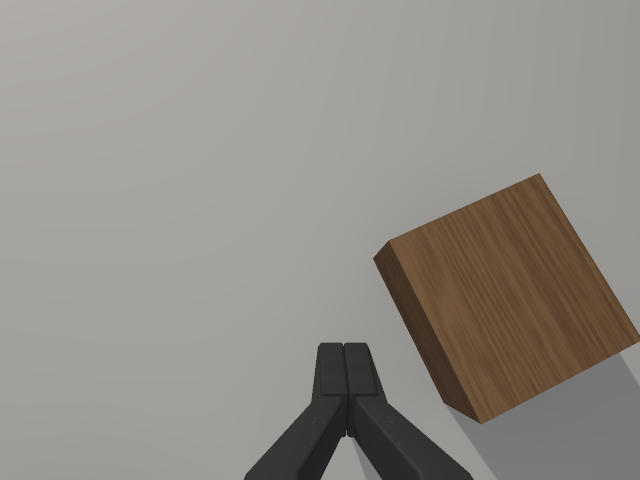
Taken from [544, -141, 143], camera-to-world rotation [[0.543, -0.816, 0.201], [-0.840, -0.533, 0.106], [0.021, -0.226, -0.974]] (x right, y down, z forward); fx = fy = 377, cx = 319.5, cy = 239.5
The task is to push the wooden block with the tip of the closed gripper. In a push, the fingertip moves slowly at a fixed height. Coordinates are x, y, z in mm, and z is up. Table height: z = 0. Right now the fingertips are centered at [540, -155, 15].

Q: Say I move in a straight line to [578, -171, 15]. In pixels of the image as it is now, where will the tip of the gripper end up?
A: [440, 290]

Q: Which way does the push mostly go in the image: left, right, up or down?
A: right

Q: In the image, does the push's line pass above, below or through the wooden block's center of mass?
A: Above it

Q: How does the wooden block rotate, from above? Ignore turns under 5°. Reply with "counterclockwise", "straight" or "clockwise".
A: clockwise
